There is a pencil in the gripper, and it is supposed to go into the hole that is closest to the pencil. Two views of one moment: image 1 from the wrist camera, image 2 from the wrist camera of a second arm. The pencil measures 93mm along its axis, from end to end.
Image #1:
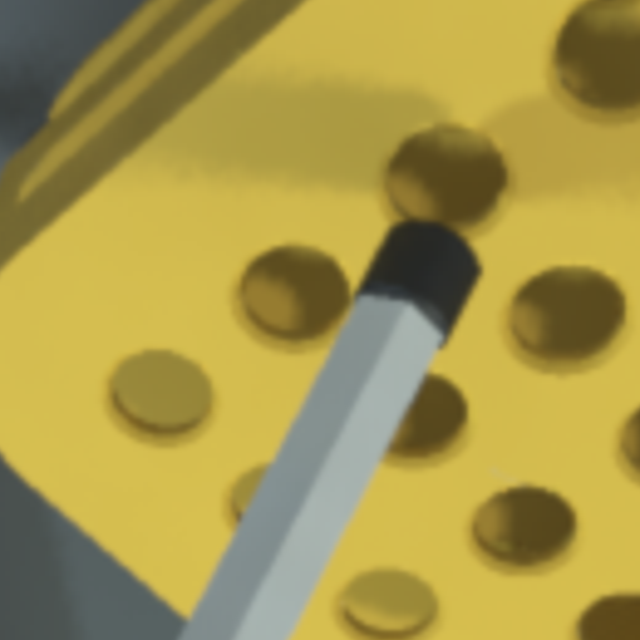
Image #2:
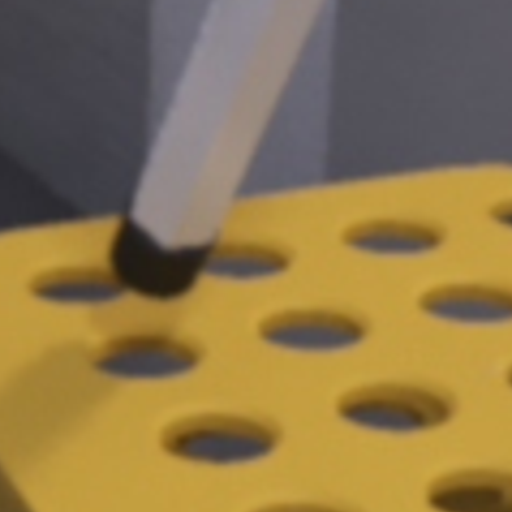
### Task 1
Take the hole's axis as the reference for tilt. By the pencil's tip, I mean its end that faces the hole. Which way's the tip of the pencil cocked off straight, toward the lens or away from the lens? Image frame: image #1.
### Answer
Toward
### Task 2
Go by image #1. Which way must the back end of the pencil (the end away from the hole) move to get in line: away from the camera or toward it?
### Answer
Toward it
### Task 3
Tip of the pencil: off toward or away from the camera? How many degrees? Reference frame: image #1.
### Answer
Toward, 24°
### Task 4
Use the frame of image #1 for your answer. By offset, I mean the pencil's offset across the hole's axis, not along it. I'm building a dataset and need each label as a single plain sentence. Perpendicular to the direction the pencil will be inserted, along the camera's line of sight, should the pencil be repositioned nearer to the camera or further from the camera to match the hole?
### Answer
It should be repositioned nearer to the camera.
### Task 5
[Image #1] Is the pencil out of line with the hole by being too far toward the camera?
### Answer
No
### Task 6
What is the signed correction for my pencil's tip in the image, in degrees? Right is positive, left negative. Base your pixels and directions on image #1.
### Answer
-19°
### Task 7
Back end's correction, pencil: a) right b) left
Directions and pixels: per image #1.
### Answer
a
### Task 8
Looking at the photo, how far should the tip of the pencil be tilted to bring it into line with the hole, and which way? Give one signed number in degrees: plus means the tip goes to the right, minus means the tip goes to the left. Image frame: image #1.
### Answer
-19°
